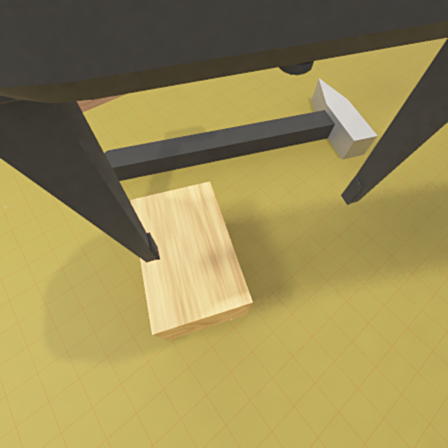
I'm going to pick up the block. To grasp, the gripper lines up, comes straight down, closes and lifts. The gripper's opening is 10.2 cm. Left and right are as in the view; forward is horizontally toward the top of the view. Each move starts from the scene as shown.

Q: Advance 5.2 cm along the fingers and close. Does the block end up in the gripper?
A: No

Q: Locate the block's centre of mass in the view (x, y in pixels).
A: (189, 259)

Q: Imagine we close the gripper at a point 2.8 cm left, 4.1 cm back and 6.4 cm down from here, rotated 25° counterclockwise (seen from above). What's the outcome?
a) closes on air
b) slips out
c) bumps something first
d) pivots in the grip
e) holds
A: b

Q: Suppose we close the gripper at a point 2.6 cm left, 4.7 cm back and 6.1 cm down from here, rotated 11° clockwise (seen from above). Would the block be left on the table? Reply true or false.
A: true

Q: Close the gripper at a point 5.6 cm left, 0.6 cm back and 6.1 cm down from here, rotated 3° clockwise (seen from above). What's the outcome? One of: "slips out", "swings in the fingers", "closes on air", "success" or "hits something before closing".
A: success
